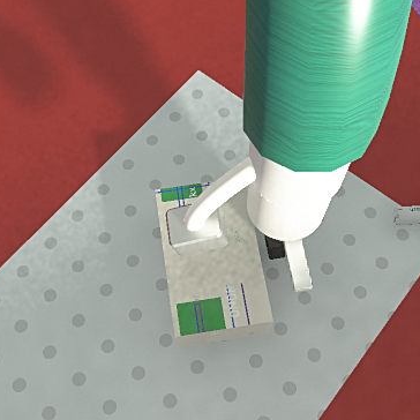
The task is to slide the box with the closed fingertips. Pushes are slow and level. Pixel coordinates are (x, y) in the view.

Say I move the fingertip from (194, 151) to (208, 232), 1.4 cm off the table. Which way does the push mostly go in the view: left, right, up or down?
down

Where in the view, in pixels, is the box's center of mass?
(211, 260)

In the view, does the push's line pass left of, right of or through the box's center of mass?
Through it

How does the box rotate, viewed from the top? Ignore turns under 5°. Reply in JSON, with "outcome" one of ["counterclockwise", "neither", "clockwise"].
{"outcome": "neither"}
